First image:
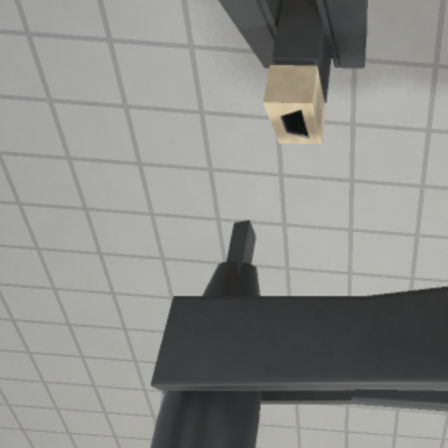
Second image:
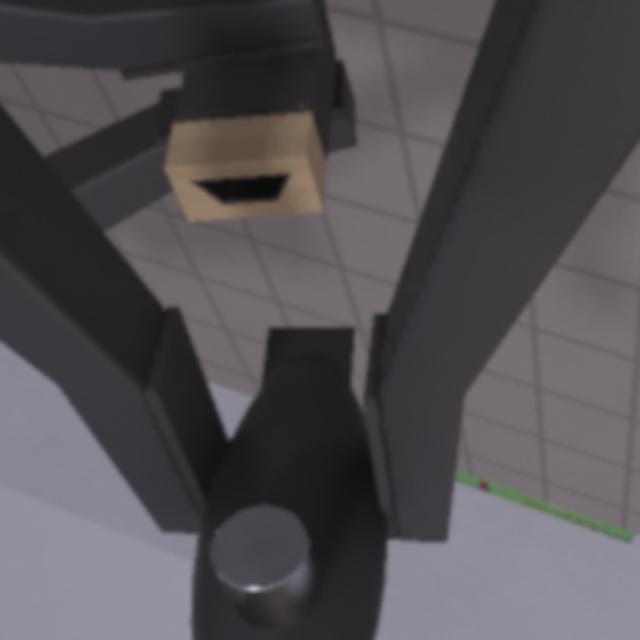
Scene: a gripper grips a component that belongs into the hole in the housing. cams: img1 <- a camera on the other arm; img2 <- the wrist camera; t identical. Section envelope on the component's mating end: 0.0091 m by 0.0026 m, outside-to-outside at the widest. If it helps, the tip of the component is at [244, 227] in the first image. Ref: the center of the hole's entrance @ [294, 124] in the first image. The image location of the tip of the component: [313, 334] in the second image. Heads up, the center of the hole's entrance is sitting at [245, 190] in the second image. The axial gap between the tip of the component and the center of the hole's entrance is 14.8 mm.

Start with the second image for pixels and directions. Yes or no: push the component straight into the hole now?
No. Roll the component 5° anticlockwise, as seen from its rear end. Move the component 8.7 mm to the left and 4.2 mm nearer to the camera. Then push it straight in.
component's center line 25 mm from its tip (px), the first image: [208, 425]
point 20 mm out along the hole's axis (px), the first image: [275, 252]
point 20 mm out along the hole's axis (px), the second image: [224, 335]
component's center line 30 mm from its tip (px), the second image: [288, 591]
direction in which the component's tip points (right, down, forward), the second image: [-0.02, -0.86, 0.52]
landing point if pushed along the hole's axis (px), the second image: [322, 231]
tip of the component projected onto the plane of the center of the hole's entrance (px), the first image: [261, 141]

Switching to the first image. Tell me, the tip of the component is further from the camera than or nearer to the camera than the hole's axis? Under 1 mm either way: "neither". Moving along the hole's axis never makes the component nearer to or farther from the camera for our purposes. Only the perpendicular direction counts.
further

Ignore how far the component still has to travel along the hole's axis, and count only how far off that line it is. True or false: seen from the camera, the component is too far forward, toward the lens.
False
